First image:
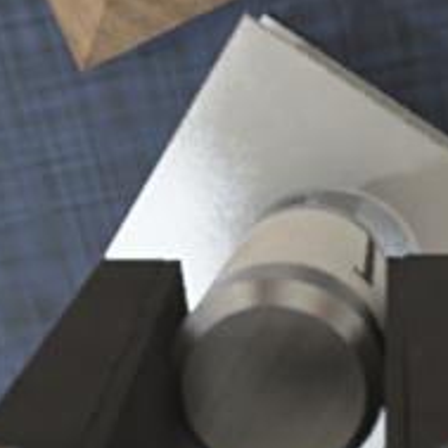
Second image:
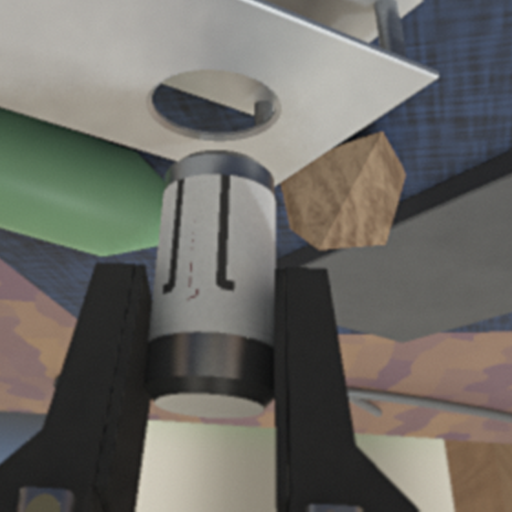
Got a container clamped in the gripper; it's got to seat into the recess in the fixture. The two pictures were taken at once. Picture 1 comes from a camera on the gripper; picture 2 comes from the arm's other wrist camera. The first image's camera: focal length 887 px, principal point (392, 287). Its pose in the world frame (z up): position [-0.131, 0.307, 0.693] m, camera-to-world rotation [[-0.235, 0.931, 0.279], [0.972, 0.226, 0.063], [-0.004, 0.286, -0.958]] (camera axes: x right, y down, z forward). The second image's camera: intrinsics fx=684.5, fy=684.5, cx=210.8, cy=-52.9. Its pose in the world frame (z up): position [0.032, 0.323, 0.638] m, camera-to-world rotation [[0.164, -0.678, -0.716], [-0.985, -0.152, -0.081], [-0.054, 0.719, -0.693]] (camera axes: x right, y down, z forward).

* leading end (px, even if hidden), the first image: (311, 277)
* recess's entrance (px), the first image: (331, 276)
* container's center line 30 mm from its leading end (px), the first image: (286, 355)
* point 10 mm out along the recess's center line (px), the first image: (326, 296)
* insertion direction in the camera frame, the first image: [0.00, -0.29, 0.96]
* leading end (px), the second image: (220, 170)
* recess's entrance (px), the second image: (213, 108)
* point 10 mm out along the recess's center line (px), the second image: (211, 152)
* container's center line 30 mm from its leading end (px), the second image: (212, 338)
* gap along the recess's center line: 12.1 mm
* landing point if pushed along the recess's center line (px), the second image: (222, 116)
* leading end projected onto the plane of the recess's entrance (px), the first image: (319, 255)
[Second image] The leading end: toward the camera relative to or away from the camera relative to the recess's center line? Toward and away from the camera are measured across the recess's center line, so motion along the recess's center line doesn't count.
away
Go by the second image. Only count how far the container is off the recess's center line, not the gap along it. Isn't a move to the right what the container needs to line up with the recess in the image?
No
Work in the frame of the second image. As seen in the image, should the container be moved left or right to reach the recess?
Left
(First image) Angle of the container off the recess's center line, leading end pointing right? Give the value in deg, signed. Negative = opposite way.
0
